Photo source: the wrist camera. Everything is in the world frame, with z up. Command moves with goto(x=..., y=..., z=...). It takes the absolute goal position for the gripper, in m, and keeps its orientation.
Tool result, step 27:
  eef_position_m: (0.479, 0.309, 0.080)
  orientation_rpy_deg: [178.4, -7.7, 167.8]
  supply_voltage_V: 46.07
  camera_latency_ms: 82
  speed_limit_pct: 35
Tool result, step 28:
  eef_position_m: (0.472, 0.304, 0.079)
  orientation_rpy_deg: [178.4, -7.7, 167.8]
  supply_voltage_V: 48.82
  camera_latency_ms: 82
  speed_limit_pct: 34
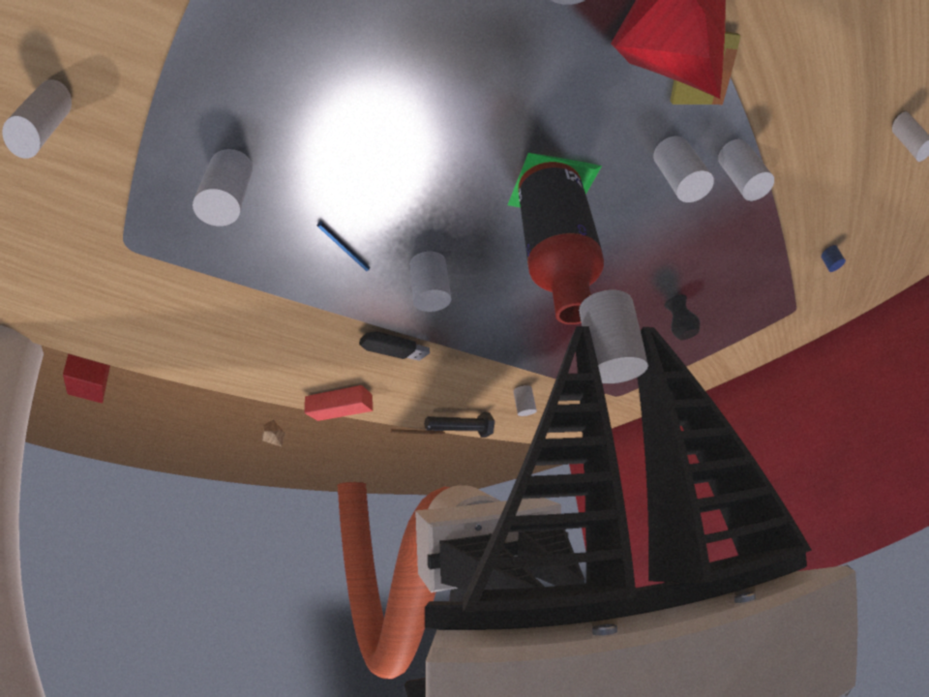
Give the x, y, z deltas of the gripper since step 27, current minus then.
(-0.007, -0.005, -0.001)
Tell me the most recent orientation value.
[178.4, -7.7, 167.8]
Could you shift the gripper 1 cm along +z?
goto(x=0.472, y=0.304, z=0.089)
